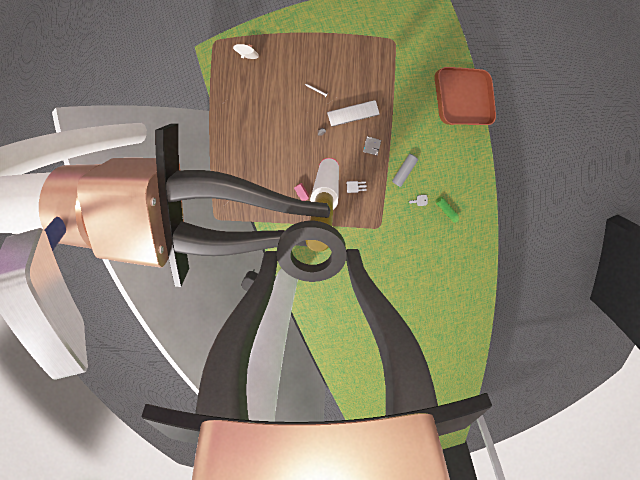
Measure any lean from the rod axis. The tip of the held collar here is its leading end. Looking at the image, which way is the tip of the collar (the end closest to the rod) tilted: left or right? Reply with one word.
left
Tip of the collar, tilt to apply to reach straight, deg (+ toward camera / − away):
-3°
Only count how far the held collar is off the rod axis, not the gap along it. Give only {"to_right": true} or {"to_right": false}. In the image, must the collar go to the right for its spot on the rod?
{"to_right": true}
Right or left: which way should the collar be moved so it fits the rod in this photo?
right
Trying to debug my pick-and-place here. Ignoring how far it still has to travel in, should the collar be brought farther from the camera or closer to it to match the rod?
Closer
